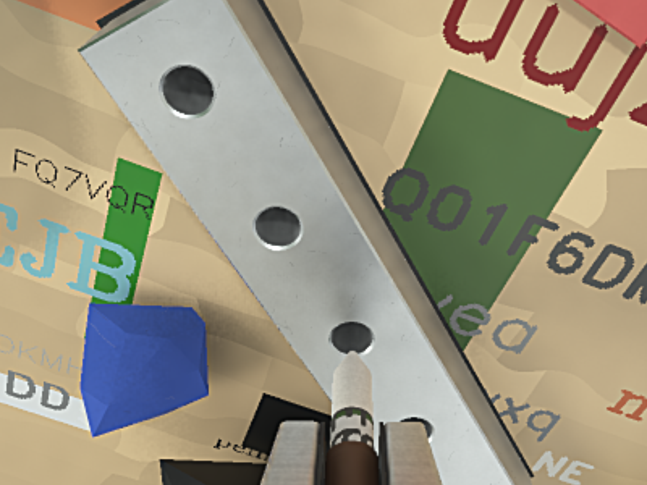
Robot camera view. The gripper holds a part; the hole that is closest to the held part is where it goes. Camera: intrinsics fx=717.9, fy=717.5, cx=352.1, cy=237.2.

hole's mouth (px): (351, 339)
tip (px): (352, 354)
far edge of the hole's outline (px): (351, 356)
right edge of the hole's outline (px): (372, 340)
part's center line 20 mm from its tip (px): (352, 418)
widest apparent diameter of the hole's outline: 41 px
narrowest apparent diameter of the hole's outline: 32 px
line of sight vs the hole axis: 39 deg
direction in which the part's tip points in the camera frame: [0.00, -0.51, 0.86]
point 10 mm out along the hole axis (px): (351, 368)
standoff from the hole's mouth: 4.4 mm
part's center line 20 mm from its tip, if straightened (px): (351, 418)
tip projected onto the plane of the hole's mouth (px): (352, 341)
